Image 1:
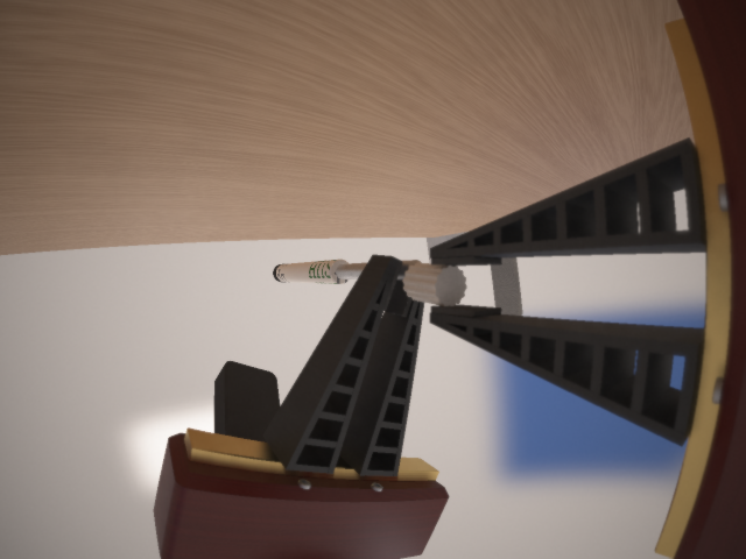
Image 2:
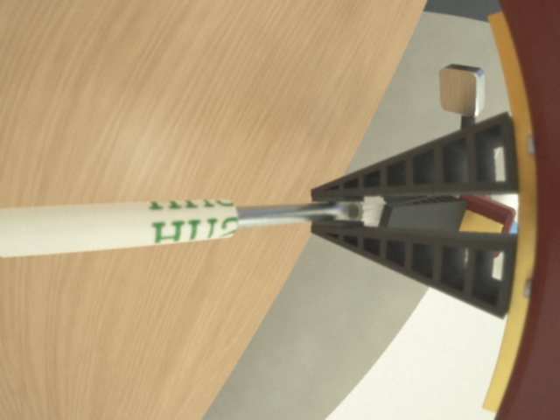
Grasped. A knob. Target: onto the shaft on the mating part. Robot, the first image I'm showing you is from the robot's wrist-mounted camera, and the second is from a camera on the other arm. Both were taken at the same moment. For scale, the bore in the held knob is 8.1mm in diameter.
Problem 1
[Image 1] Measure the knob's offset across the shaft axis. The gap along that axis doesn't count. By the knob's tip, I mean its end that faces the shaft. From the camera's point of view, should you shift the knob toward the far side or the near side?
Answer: The far side
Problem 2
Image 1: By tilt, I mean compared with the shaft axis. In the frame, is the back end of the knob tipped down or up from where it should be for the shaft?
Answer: down
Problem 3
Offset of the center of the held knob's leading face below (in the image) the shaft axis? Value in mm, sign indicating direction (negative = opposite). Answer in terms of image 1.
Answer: 4
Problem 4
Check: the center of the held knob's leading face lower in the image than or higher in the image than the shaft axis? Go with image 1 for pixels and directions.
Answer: lower
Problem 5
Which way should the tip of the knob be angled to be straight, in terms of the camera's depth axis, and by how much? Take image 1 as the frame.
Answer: Toward the camera, 4°
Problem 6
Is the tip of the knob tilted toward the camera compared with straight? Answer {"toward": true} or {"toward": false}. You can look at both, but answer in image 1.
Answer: {"toward": false}
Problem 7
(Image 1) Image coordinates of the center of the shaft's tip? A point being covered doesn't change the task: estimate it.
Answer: x=419, y=270
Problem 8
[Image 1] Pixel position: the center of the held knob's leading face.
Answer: x=418, y=281
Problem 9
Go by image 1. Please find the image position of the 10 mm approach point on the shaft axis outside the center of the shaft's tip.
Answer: x=436, y=269
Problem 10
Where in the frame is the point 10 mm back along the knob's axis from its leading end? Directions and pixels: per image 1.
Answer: x=435, y=283
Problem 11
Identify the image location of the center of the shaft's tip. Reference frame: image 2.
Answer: x=344, y=209
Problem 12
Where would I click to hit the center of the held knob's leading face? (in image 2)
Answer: x=352, y=211
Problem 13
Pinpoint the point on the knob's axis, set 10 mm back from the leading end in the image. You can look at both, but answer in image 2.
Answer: x=365, y=209
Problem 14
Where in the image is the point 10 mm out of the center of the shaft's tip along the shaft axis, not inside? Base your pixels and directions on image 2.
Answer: x=356, y=208
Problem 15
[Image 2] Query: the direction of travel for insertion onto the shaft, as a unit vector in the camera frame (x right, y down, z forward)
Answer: [-0.77, 0.05, -0.63]
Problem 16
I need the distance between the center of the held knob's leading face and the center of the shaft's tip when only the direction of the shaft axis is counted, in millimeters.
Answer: 1
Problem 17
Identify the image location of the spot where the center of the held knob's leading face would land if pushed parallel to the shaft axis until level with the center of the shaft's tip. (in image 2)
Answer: x=351, y=211
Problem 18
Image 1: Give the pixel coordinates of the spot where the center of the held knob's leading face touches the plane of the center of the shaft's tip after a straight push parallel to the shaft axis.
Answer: x=417, y=281
